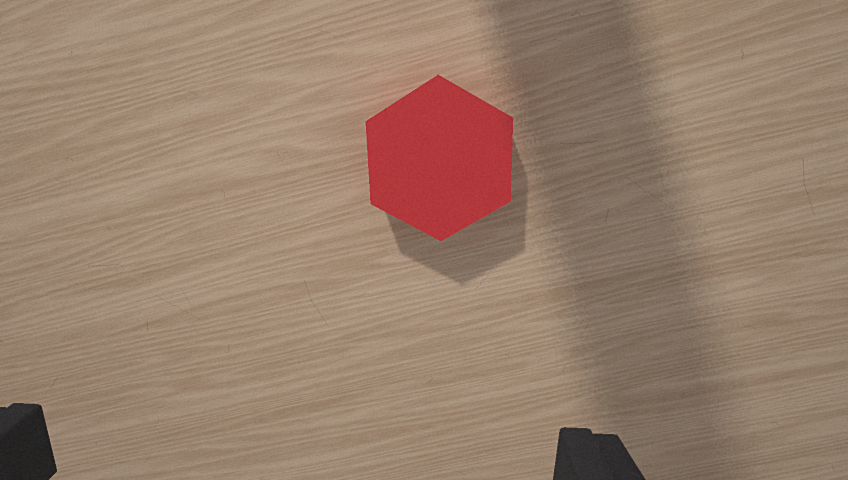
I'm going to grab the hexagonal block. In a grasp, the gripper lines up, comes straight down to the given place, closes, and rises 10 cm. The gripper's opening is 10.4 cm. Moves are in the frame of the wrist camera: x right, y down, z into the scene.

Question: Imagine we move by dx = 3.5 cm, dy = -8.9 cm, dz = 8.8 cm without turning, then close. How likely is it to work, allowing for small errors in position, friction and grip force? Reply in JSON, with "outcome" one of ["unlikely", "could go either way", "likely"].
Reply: {"outcome": "could go either way"}

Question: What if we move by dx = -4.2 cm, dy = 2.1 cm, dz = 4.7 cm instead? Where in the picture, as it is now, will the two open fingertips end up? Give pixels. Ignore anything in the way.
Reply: (32, 445) and (373, 461)
